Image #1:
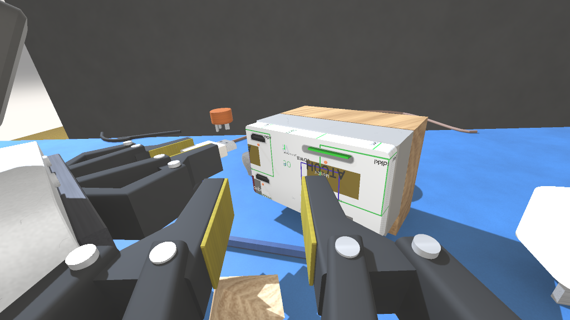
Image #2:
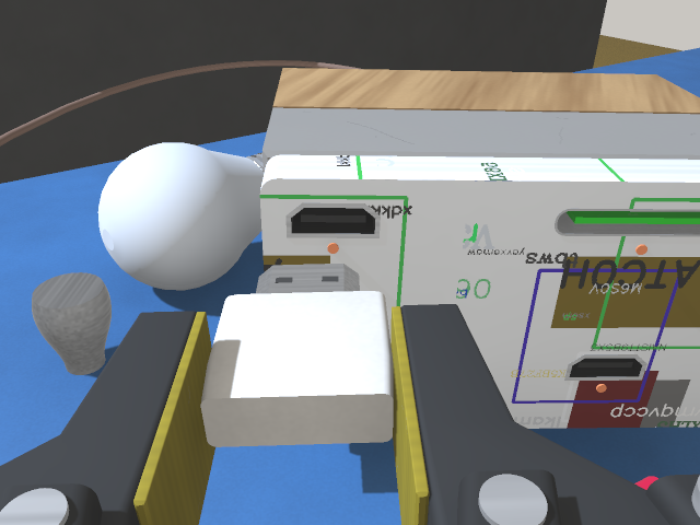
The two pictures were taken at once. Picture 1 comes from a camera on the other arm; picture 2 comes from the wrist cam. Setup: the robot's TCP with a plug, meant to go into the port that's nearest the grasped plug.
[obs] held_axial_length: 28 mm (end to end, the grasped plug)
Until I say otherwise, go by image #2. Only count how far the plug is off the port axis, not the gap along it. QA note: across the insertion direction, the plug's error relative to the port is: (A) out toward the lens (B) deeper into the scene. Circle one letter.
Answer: A

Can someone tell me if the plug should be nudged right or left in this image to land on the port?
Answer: It should be nudged right.

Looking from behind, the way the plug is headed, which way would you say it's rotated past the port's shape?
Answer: Counterclockwise.

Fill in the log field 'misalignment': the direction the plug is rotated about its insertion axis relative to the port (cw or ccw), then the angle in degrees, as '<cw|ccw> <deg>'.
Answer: ccw 2

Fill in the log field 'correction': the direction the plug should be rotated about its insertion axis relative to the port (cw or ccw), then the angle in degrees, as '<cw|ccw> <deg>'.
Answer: cw 2
